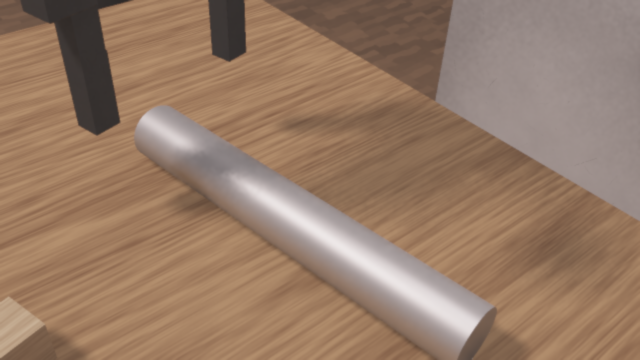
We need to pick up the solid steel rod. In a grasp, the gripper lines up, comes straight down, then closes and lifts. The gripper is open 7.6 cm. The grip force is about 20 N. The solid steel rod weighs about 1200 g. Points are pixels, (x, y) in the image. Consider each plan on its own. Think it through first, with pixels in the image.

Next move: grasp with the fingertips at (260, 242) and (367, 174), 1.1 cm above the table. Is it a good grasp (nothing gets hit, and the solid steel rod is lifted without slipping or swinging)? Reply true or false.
Way in: clear.
The fingers overlap it by 2.0 cm from their tips.
Width at the pads: 3.0 cm
Once gripped, the pads press on it head-on.
Weight: about 1200 g
Center of mass: (290, 218), 0.1 cm horizontally from the middle of where it's gripped
The pads can hold that.
Answer: true

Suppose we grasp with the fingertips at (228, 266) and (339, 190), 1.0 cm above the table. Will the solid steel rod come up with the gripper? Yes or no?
Way in: clear.
The fingers overlap it by 2.1 cm from their tips.
Width at the pads: 3.0 cm
Once gripped, the pads press on it head-on.
Weight: about 1200 g
Center of mass: (290, 218), 0.1 cm horizontally from the middle of where it's gripped
The pads can hold that.
Answer: Yes
